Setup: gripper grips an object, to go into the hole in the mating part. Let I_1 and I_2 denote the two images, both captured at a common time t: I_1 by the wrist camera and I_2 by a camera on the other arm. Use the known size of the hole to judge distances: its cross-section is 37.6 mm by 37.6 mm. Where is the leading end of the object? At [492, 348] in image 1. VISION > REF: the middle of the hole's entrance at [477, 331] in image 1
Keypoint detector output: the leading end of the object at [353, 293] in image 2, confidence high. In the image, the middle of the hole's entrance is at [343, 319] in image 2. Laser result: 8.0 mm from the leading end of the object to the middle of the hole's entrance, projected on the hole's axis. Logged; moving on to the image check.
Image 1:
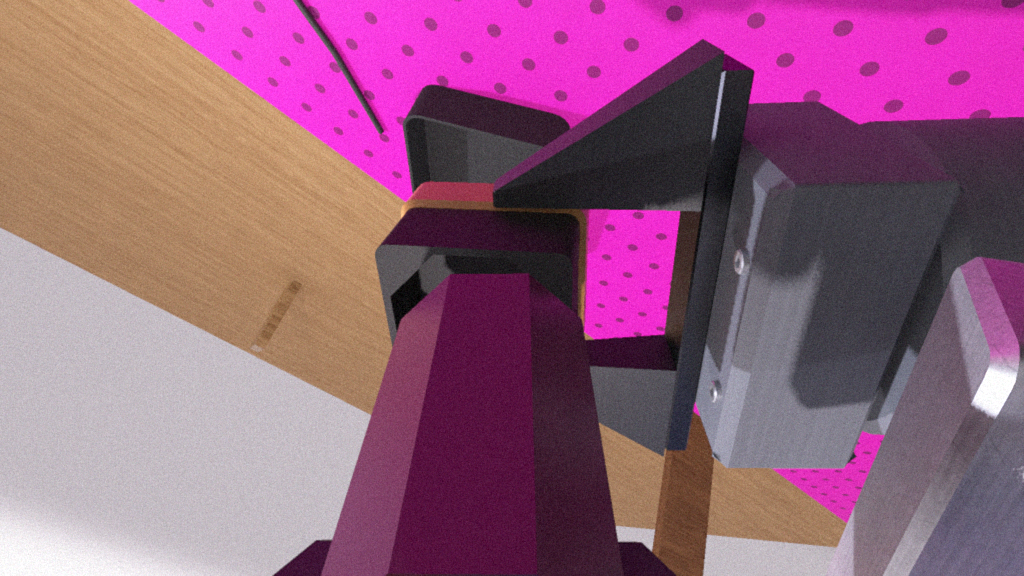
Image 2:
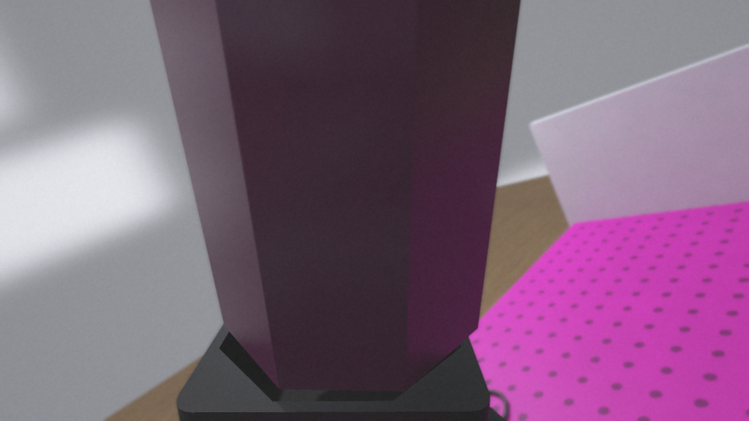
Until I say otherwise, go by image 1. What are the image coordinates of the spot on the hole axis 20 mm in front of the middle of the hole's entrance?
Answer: [452, 395]

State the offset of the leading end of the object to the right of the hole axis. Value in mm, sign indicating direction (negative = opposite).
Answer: 4.2

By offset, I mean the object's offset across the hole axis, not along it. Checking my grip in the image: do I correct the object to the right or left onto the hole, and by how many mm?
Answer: Left, 4.2 mm

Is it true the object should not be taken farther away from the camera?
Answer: No

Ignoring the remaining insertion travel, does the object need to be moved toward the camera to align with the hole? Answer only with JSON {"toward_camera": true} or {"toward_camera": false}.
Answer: {"toward_camera": false}

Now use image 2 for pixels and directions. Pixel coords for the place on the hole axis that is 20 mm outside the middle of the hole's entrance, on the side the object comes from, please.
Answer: [339, 209]

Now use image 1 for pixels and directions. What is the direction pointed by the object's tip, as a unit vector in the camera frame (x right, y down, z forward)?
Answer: [0.01, -0.52, 0.85]

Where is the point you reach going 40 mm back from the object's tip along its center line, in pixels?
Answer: [480, 527]

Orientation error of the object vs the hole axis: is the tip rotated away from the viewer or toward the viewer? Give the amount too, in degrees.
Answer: away, 3 deg

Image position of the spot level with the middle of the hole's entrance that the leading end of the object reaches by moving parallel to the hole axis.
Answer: [500, 325]

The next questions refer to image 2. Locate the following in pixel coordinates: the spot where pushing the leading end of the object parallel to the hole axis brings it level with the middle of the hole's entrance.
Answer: [354, 337]

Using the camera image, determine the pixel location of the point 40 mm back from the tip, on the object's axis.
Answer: [341, 6]

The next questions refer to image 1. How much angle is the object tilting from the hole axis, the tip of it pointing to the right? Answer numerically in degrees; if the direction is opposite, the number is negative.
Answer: -9

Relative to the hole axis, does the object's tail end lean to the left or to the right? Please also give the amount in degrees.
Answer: right, 9 deg

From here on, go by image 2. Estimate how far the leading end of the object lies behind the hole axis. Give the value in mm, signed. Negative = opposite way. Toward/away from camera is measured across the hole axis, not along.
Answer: -5.4

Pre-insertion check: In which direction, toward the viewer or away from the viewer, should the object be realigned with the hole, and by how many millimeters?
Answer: Away from the viewer, 5.4 mm
